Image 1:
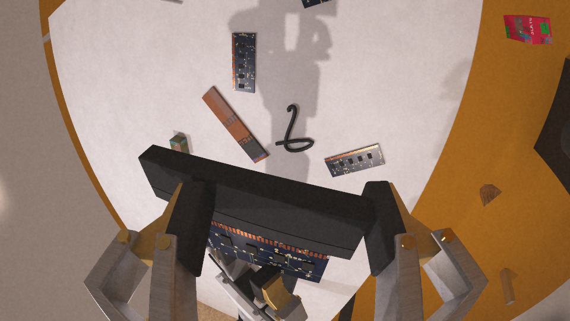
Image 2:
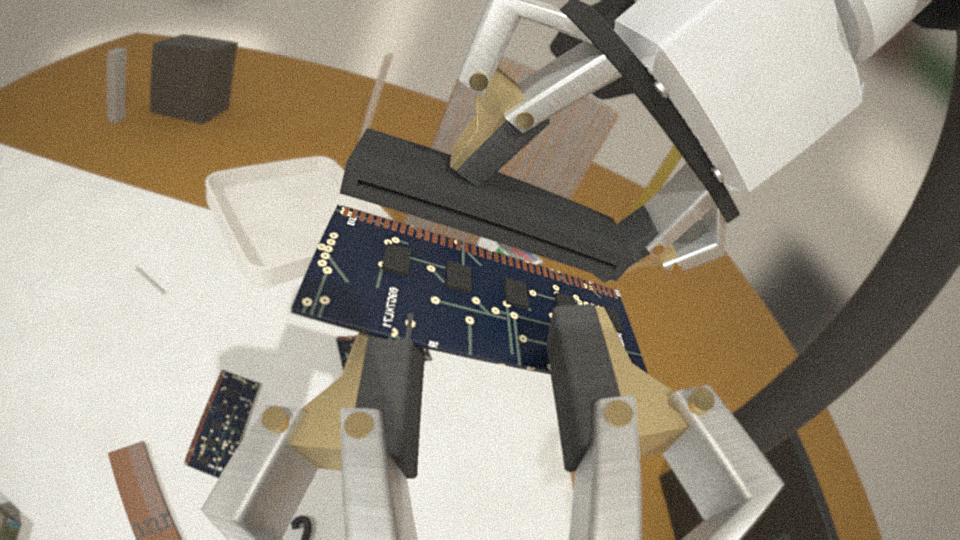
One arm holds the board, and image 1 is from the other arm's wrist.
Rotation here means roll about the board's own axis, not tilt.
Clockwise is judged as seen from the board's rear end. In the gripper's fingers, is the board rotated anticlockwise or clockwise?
Clockwise
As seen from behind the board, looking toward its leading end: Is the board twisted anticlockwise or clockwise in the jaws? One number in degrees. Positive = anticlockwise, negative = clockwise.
-25
